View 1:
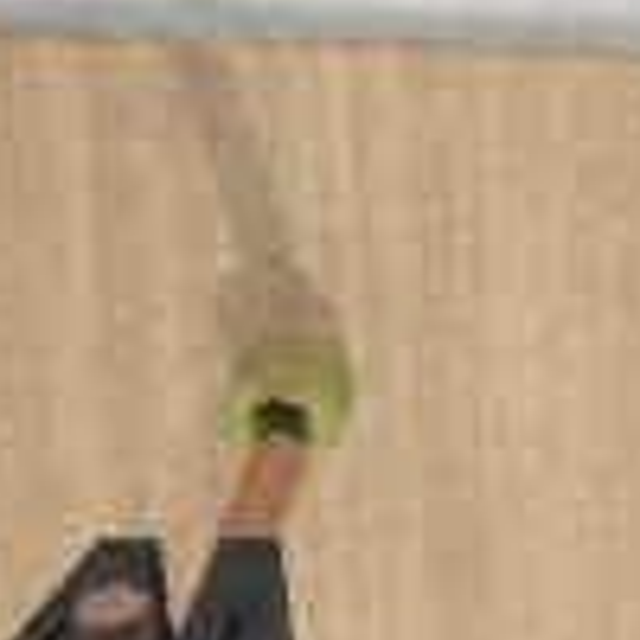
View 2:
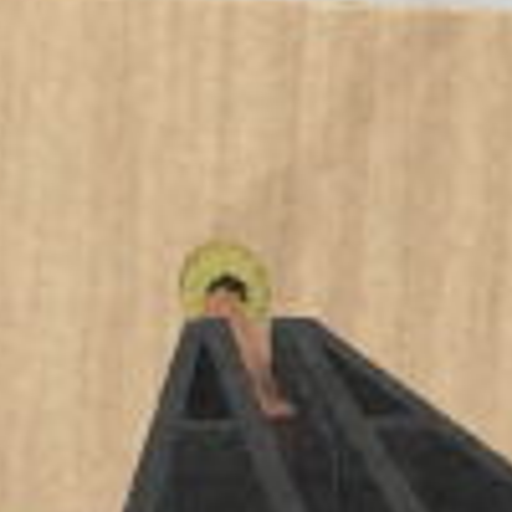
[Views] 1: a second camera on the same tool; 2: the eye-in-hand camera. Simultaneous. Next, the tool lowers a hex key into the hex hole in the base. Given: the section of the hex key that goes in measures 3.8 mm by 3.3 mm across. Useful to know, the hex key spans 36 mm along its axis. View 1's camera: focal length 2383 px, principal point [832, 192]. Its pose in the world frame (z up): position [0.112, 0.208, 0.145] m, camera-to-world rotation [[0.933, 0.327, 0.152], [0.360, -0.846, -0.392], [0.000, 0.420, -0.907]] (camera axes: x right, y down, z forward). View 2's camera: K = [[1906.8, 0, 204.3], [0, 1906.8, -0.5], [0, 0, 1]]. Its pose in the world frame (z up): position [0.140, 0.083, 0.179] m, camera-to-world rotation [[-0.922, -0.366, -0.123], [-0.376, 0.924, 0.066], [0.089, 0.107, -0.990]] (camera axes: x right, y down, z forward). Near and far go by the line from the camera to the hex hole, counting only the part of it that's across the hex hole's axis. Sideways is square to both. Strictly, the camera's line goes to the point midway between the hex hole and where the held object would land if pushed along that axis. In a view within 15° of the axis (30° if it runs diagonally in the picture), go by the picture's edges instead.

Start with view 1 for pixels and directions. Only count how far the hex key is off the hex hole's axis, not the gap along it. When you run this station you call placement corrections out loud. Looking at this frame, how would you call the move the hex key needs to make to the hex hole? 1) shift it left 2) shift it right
1
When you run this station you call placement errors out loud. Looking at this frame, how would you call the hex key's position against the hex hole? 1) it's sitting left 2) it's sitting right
2
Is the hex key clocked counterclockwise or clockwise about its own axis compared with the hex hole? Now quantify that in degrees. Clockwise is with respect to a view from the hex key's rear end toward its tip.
Can't tell exactly from this view: somewhere between 5° clockwise and 25° counterclockwise. I'd look again from closer, or from another side.
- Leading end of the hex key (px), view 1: [282, 454]
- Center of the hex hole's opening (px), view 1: [279, 426]
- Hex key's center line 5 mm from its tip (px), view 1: [265, 495]
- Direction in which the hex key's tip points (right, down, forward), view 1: [0.01, -0.42, 0.91]
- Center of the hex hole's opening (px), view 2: [227, 296]
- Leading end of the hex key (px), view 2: [220, 306]
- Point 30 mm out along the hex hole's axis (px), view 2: [266, 398]
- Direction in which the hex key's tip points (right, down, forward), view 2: [-0.09, -0.11, 0.99]
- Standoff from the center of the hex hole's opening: 3.5 mm
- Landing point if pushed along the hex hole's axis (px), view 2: [217, 296]
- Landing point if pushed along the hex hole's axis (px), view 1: [293, 426]
